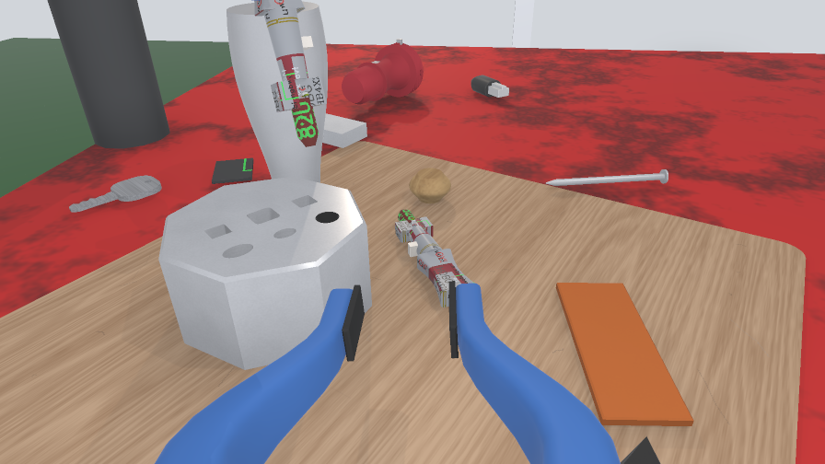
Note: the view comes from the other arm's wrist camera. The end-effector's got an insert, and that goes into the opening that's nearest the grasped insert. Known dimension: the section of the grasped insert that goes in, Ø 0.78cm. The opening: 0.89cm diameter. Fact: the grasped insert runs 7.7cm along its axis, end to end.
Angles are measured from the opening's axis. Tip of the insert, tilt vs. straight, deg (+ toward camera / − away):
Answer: 20°
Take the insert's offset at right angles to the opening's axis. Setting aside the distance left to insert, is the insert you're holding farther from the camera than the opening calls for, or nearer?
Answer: Farther
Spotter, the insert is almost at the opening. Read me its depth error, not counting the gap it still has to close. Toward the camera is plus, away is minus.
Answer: -2.3 mm
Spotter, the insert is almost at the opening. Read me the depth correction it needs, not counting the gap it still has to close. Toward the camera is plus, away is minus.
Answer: +2.3 mm
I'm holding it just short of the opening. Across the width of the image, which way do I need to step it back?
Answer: To the right.
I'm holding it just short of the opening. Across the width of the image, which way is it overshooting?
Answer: To the left.
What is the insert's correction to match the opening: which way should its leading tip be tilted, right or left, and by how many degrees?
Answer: Left, 6 degrees
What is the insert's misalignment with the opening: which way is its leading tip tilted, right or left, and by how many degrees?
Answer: Right, 6 degrees
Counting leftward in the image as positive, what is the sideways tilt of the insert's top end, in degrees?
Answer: 6°
